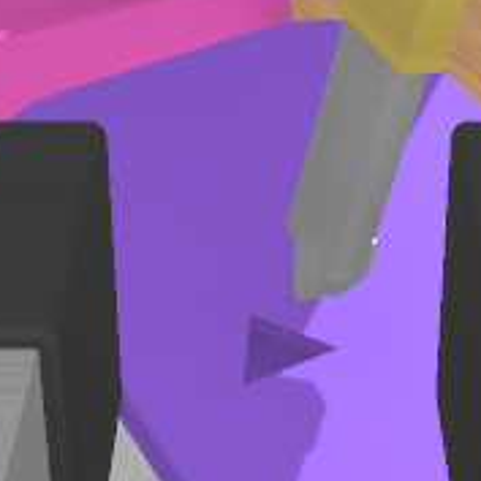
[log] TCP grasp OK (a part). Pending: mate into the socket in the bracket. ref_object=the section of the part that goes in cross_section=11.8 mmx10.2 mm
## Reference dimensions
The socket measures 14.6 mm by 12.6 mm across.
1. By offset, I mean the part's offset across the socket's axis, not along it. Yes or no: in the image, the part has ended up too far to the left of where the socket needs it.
No
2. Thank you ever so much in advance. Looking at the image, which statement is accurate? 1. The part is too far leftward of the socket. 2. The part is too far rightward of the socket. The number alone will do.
2
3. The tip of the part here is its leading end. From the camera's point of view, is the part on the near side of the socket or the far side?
The far side.
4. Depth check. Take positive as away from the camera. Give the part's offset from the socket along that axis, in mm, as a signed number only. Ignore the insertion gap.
+3.5
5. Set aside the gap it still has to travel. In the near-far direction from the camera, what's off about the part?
It's too far from the camera.
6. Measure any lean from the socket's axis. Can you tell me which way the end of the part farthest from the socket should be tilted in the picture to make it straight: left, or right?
Left
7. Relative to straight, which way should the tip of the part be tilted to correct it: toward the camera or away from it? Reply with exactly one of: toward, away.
away
